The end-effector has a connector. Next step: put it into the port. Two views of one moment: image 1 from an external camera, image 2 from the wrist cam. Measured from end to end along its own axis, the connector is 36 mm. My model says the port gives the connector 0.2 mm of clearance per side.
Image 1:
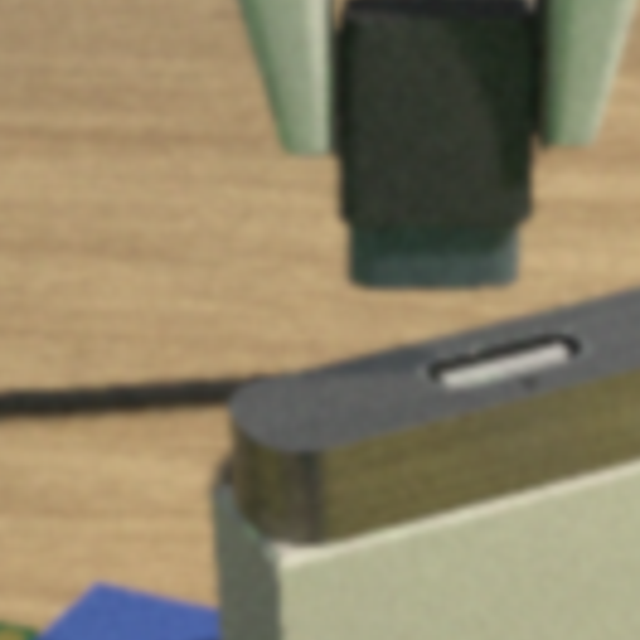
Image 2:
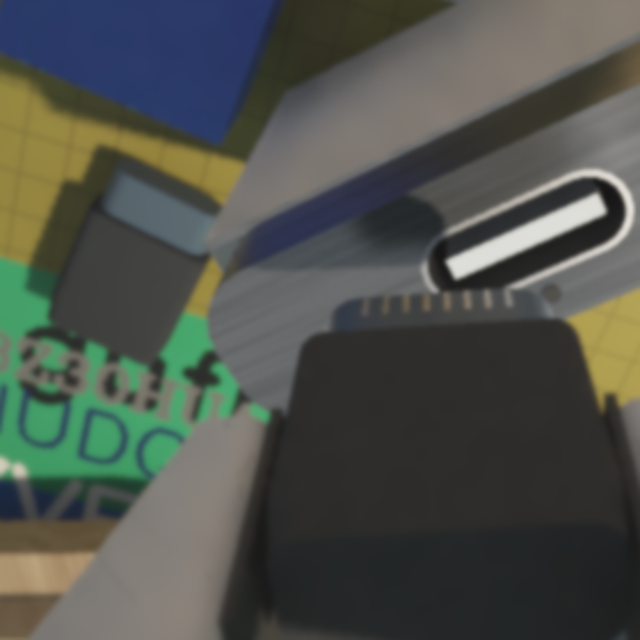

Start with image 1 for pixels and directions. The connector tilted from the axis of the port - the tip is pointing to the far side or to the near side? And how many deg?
1 degree to the near side
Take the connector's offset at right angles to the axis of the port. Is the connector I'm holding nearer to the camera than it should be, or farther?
It's nearer than it should be.
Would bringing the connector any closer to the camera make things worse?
Yes
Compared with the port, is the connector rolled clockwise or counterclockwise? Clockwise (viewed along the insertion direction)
clockwise
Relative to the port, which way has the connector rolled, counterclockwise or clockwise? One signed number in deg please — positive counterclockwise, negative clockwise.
-23
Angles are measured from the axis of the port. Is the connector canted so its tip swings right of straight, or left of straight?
Left
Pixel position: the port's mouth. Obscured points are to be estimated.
x=504, y=359
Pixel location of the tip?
x=432, y=277
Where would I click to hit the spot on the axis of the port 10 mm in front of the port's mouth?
x=503, y=289
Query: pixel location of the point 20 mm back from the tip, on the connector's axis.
x=435, y=128
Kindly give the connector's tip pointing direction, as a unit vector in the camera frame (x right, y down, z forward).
[-0.01, 0.86, 0.50]
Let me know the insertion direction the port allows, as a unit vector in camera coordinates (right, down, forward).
[0.03, 0.85, 0.52]
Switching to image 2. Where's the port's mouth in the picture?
x=525, y=240
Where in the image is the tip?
x=439, y=328
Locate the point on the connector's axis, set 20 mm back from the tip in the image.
x=444, y=450
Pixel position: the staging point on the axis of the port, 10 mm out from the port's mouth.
x=531, y=282
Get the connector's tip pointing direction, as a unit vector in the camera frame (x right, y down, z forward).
[0.00, -0.43, 0.90]
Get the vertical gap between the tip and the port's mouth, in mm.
13.4
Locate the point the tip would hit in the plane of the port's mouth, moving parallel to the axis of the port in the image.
x=441, y=267
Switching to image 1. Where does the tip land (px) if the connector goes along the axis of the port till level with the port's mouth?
x=435, y=372
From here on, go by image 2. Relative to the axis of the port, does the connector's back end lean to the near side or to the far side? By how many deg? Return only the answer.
1 degree to the near side
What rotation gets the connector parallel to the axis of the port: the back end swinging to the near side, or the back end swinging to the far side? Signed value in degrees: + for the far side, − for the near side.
1
